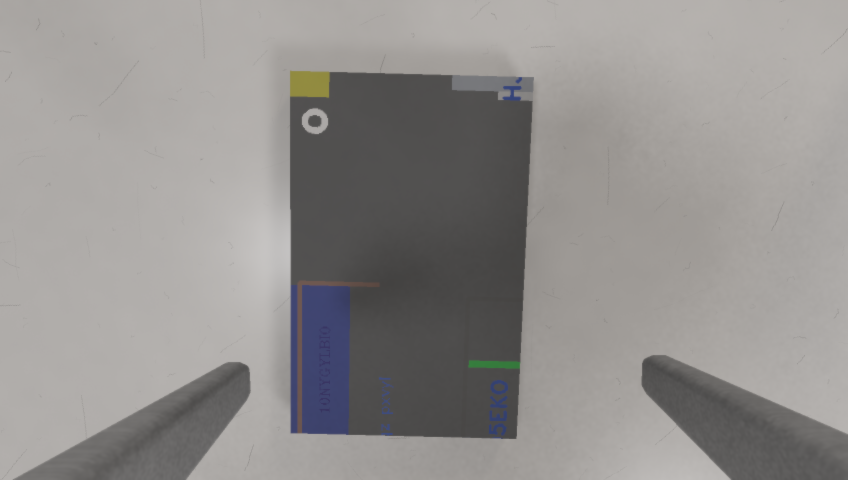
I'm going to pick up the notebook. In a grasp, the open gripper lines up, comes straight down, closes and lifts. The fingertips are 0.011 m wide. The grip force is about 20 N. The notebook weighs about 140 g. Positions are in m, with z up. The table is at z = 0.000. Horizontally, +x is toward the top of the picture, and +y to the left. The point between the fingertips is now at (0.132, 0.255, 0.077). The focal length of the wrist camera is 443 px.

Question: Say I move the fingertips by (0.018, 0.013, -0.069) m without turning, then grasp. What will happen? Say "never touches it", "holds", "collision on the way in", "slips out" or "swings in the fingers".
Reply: holds

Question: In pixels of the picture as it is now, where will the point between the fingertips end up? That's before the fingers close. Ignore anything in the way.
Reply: (406, 267)

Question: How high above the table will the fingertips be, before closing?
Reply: 0.008 m

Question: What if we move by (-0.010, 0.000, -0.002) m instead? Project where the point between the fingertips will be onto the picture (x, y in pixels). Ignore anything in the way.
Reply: (445, 409)

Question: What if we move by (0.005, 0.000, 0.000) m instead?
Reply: (445, 359)

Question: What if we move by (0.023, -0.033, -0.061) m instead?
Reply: (523, 259)
